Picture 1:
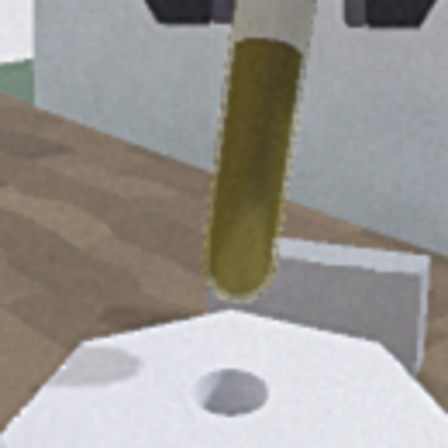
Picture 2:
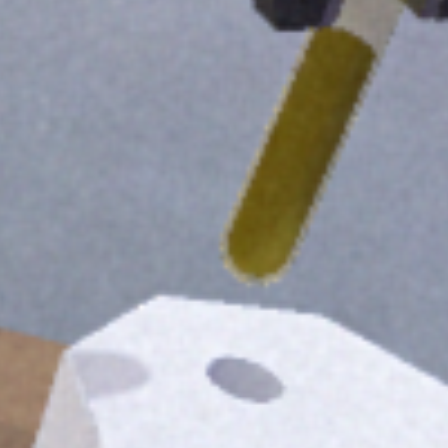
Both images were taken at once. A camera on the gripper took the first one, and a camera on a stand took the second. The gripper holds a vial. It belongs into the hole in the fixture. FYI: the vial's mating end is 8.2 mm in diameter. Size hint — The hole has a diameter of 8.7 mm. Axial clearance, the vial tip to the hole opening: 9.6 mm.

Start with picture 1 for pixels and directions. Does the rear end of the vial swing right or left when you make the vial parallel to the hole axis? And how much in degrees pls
Left, 6°
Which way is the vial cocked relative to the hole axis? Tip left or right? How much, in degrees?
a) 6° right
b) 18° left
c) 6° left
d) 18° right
c
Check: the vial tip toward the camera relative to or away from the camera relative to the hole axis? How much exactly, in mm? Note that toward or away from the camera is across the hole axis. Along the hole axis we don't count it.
Away, 5 mm
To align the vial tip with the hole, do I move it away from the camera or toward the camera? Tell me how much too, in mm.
Toward, 5 mm
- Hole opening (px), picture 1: (230, 392)
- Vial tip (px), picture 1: (234, 295)
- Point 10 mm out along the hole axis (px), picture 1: (230, 319)
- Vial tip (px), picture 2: (245, 278)
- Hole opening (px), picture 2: (244, 379)
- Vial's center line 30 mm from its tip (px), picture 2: (347, 39)
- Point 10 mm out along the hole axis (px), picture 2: (270, 301)
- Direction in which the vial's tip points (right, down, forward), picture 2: [-0.31, 0.87, 0.39]
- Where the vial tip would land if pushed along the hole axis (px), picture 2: (220, 352)
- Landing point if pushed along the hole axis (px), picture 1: (234, 364)
